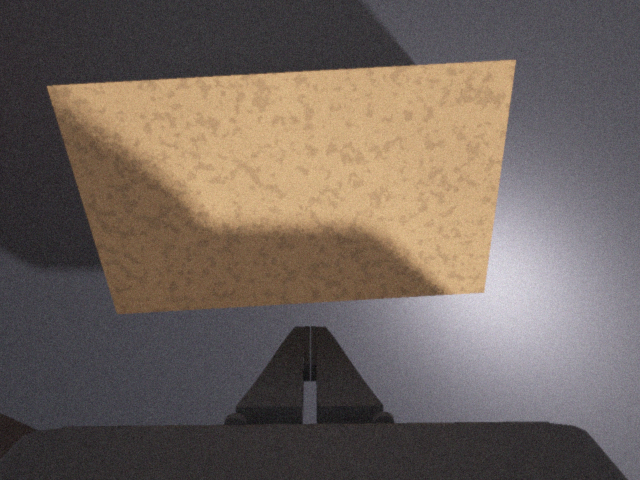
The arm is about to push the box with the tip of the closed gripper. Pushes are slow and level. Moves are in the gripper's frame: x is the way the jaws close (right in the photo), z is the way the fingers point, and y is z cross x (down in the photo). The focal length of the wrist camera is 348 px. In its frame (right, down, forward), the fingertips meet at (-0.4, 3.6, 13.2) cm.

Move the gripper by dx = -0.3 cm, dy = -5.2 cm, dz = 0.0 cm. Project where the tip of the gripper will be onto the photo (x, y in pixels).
(301, 202)

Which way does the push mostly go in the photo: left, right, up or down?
up

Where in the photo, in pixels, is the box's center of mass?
(297, 178)

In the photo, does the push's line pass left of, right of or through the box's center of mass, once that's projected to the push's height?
Through it

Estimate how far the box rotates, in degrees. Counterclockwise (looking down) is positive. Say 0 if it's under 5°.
0

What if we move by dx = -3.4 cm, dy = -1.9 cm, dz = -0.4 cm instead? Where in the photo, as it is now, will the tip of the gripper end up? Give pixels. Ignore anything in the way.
(212, 294)

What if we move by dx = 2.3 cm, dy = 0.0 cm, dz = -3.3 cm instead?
(388, 402)

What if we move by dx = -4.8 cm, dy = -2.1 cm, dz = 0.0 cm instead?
(174, 283)

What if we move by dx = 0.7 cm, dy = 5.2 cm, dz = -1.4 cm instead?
(326, 465)
